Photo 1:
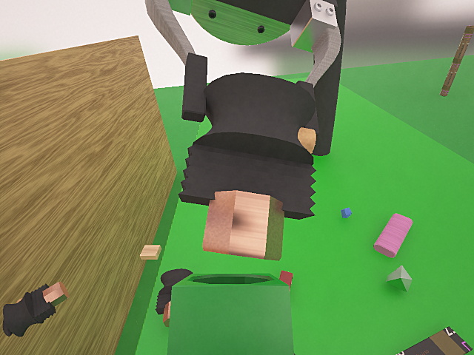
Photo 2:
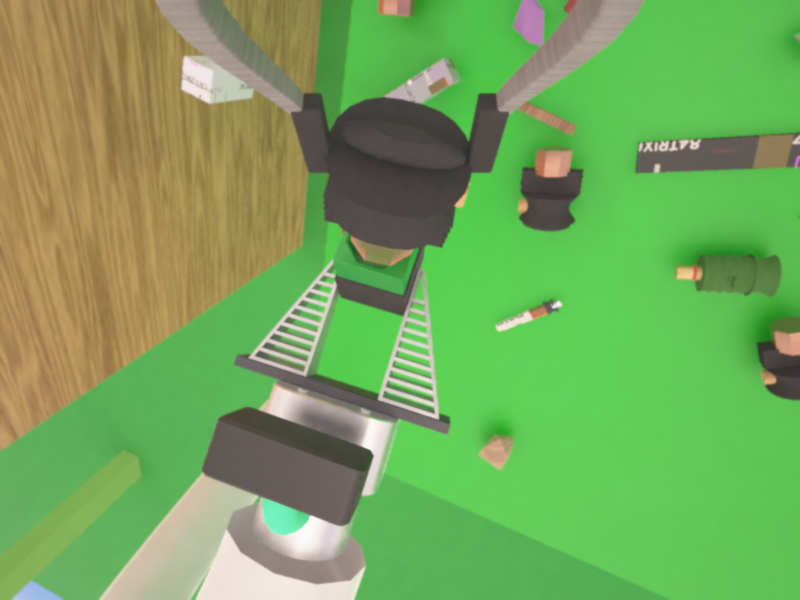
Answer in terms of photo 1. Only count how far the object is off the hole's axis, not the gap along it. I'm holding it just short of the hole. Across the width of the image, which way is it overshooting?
To the right.

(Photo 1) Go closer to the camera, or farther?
Farther.

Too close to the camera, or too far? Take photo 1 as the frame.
Too close.

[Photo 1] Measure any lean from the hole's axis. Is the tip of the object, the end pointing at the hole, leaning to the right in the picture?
No

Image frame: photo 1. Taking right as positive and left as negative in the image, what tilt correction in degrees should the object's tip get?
8°
